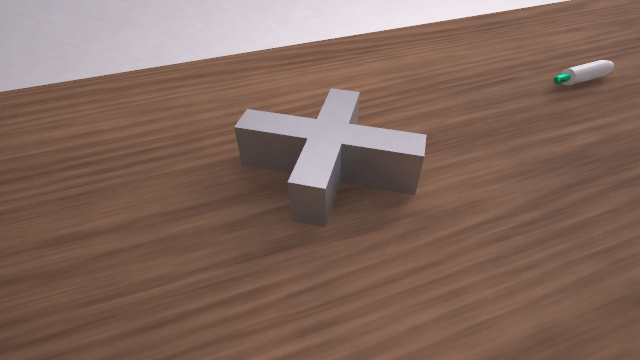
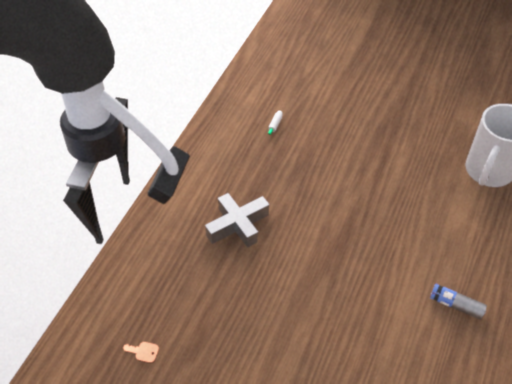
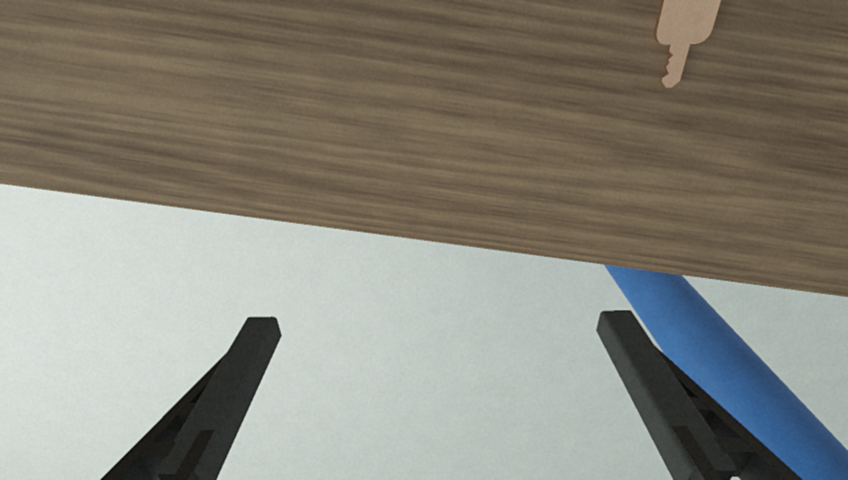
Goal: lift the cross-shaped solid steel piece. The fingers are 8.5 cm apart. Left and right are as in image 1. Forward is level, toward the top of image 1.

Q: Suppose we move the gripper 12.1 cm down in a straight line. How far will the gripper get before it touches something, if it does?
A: All the way
